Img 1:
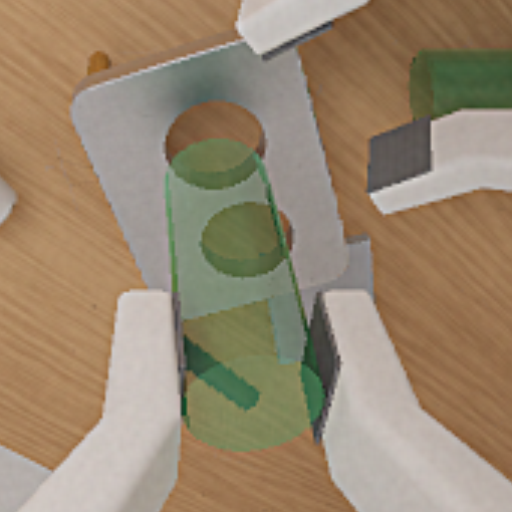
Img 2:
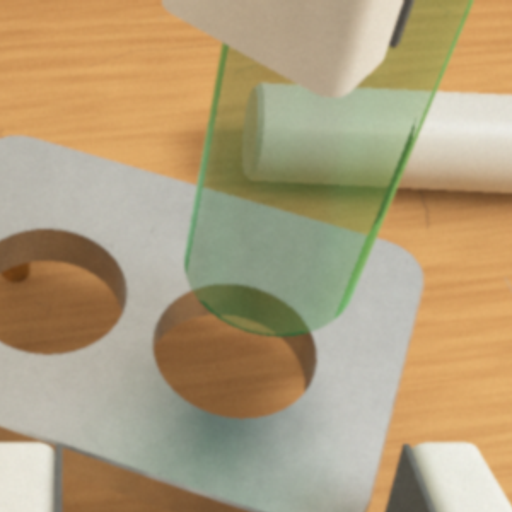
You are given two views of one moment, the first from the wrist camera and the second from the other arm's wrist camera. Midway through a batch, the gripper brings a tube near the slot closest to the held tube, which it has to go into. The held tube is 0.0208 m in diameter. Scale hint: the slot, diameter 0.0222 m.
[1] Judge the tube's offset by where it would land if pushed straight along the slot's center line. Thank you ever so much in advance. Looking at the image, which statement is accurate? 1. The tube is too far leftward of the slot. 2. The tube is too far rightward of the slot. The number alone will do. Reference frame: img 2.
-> 2
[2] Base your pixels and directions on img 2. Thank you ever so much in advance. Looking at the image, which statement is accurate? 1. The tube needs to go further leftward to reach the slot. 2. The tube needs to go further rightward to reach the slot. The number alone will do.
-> 1
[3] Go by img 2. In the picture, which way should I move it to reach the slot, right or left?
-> left
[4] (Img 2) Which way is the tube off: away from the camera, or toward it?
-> away
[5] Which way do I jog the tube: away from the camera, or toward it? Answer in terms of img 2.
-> toward
